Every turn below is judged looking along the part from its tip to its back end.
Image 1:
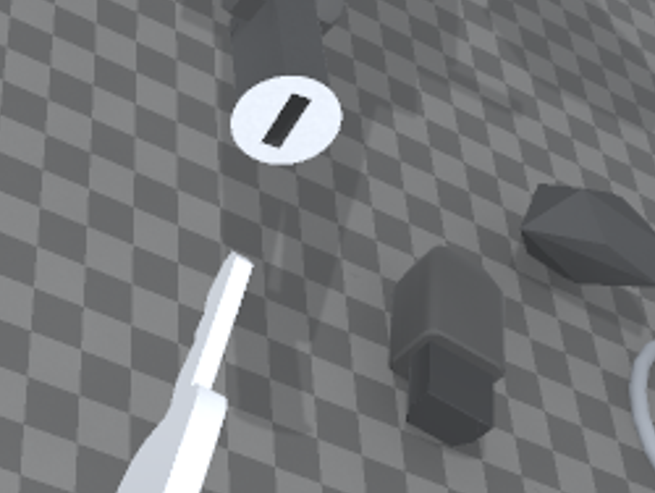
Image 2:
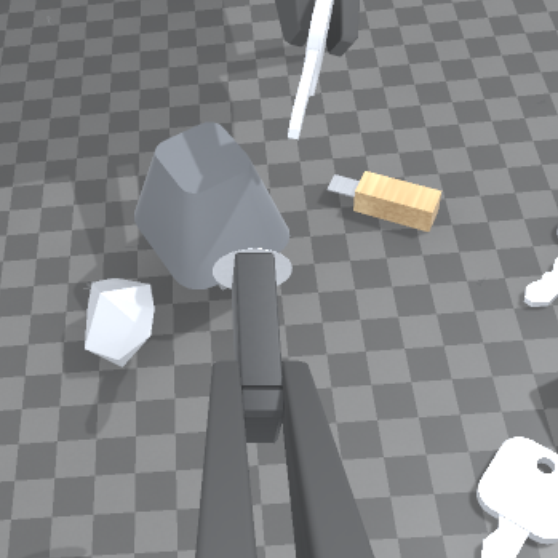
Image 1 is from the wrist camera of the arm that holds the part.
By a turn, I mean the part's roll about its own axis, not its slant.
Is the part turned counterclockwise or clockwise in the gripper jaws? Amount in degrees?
19° counterclockwise
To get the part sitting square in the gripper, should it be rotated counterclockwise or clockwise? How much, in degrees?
19° clockwise
